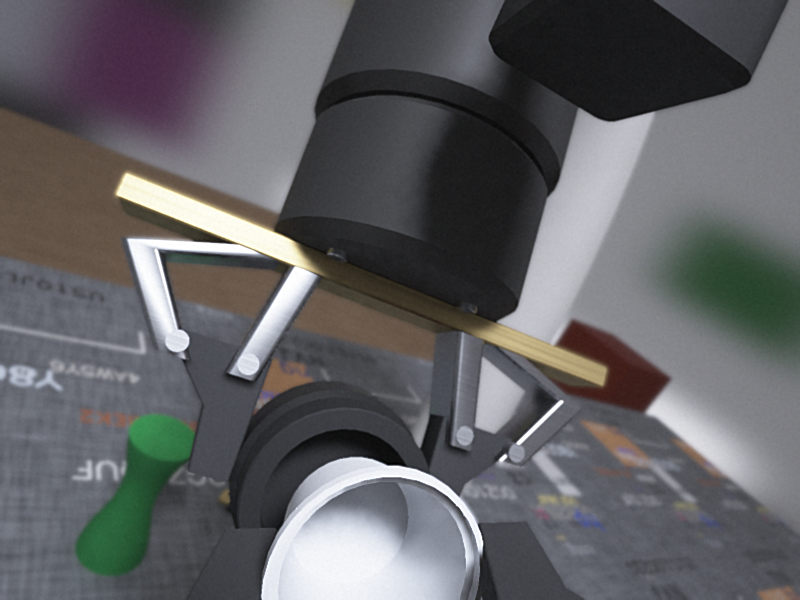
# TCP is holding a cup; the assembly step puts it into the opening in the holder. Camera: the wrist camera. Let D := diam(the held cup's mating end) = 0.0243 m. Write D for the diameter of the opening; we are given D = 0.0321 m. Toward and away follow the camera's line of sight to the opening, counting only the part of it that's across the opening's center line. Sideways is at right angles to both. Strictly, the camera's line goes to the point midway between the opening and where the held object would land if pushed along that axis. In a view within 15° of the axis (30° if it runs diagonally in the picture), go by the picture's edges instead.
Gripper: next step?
It's lined up and straight, so slide it straight in.

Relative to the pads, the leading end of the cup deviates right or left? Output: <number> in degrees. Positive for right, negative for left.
-14
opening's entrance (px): [339, 506]
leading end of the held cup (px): [349, 521]
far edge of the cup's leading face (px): [375, 575]
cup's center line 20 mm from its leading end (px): [376, 577]
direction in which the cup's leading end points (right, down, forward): [-0.29, -0.05, 0.96]

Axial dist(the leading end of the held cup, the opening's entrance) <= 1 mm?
no
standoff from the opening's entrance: 11 mm
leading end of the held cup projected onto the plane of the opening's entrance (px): [339, 499]
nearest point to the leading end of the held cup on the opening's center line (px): [350, 529]
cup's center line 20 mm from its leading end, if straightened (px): [376, 577]
